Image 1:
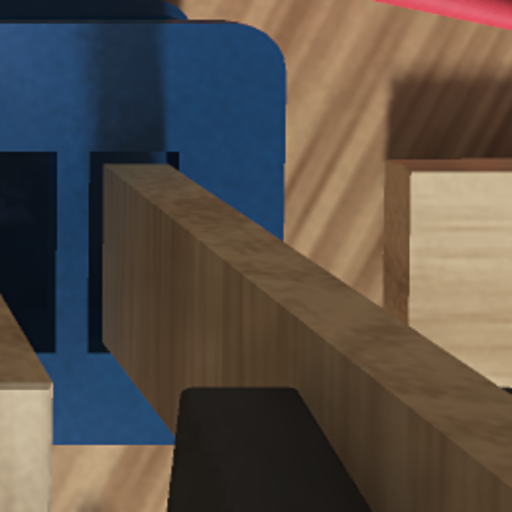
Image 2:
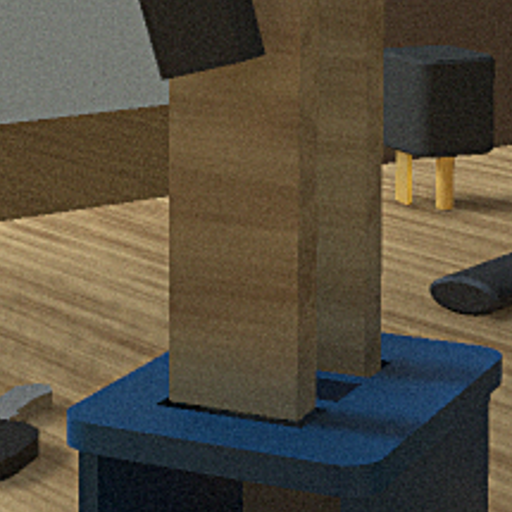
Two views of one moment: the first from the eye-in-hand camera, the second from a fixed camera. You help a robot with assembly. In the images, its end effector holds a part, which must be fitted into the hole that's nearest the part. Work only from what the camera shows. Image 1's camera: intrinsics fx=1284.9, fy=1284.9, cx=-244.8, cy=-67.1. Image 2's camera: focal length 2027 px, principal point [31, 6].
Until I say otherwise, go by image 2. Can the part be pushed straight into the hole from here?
Yes. It's lined up and straight, so slide it straight in.
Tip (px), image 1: [133, 252]
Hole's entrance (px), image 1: [133, 252]
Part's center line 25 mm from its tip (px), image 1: [220, 335]
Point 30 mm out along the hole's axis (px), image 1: [241, 358]
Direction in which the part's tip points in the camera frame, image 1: [0.00, -0.04, 1.00]
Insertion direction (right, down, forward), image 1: [0.00, -0.04, 1.00]
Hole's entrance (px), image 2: [240, 406]
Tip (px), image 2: [241, 405]
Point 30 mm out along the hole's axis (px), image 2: [241, 189]
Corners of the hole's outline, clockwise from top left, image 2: [154, 404], [184, 386], [328, 408], [301, 428]
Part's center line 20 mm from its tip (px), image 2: [242, 261]
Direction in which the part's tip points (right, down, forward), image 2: [0.01, 0.99, 0.12]
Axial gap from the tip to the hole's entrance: 0 mm
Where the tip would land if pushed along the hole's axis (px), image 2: [241, 407]
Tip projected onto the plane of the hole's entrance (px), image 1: [133, 251]
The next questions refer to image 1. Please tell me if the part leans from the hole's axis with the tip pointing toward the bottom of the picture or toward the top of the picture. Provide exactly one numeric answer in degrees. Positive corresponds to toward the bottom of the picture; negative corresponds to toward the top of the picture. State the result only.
0
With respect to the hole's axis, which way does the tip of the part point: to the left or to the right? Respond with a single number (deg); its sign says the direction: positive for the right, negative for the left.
0
